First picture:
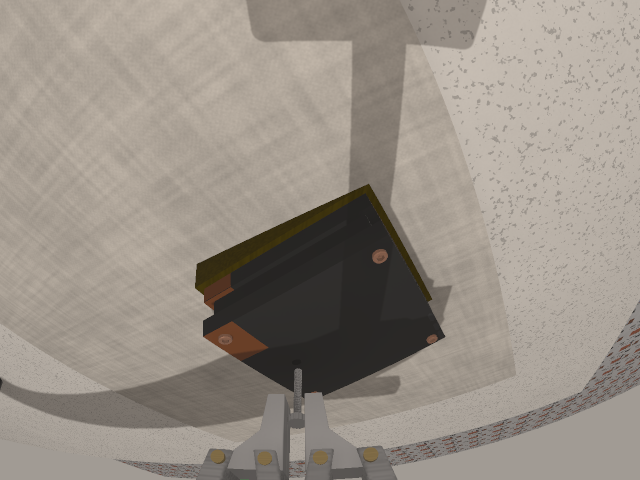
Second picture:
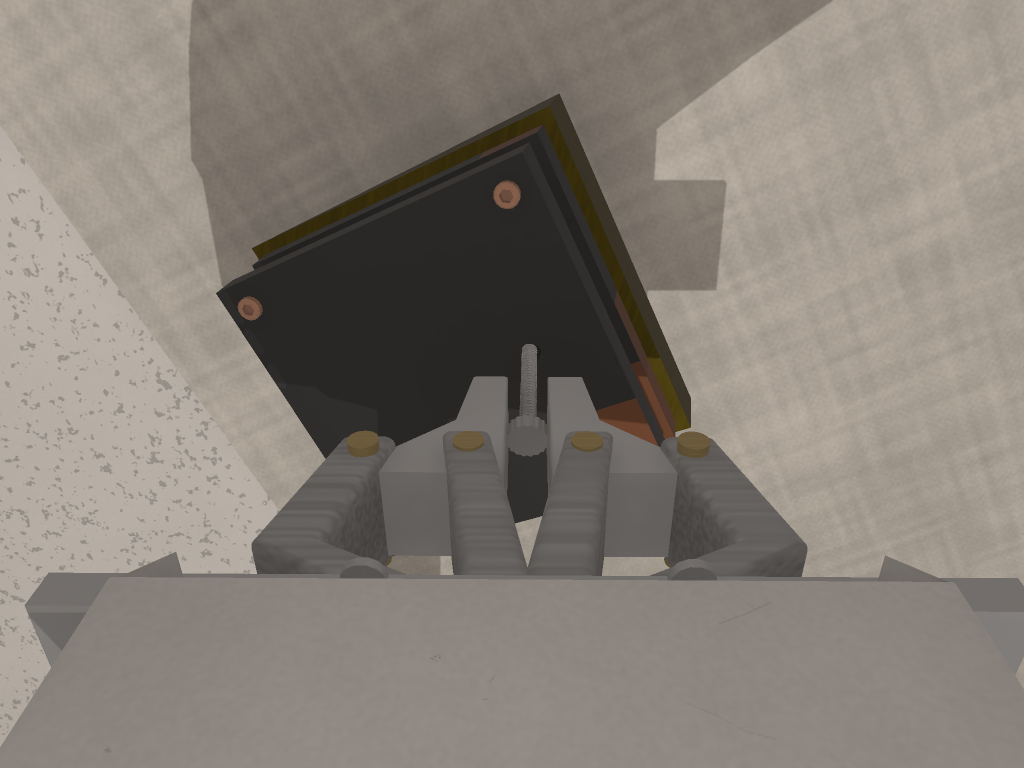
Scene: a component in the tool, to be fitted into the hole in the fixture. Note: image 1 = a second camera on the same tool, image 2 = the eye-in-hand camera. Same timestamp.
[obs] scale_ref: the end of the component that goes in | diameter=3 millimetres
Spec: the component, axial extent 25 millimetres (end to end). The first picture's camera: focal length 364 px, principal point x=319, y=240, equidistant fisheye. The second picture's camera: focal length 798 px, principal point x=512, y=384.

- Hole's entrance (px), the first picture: x=296, y=362
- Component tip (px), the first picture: x=298, y=370
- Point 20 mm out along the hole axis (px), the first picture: x=305, y=407
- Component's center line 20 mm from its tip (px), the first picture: x=297, y=412
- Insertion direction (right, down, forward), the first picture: [-0.19, -0.62, 0.76]
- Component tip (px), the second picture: x=529, y=349
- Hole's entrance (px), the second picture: x=531, y=353
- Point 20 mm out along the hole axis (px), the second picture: x=512, y=406
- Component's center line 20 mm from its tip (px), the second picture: x=527, y=421
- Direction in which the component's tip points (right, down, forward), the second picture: [0.03, -0.64, 0.77]
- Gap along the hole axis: 2.6 mm
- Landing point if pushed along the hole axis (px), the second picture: x=531, y=343
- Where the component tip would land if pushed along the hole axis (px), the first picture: x=297, y=365
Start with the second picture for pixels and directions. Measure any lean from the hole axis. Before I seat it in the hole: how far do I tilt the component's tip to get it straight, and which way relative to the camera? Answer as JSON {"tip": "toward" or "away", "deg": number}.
{"tip": "away", "deg": 7}
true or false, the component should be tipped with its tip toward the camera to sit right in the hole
false
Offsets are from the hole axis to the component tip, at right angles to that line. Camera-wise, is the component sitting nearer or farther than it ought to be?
nearer
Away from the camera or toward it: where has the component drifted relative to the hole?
Toward it
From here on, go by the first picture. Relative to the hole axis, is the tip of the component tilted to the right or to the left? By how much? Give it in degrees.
Right, 9°
